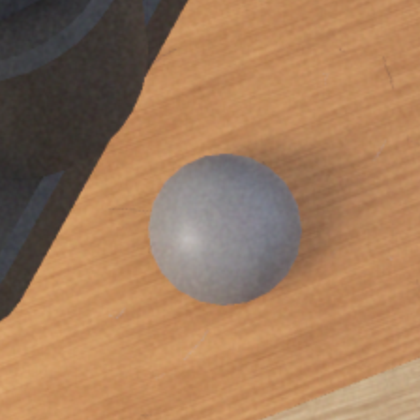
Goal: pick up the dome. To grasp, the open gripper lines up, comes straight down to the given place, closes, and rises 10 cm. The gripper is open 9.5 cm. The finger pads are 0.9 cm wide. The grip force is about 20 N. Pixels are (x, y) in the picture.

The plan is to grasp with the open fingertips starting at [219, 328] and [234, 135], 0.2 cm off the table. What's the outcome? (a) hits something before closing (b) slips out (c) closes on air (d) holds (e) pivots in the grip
d
